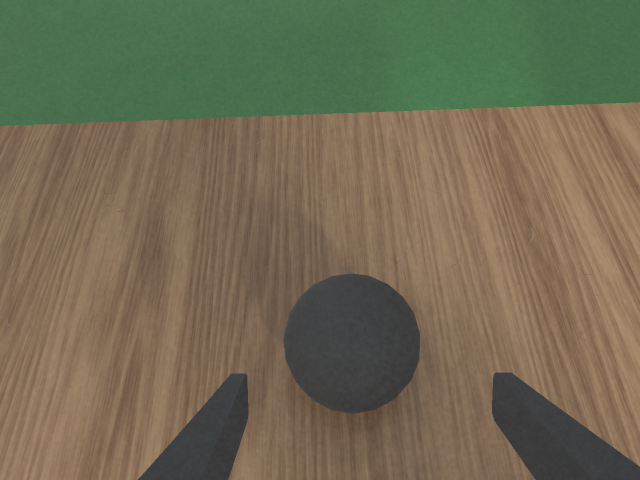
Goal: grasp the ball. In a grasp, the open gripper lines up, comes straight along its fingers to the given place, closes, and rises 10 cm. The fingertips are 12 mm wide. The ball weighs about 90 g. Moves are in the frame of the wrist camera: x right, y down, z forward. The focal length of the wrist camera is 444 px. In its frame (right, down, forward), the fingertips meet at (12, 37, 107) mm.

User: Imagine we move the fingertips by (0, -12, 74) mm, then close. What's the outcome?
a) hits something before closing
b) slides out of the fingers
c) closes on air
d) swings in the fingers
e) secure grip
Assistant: c
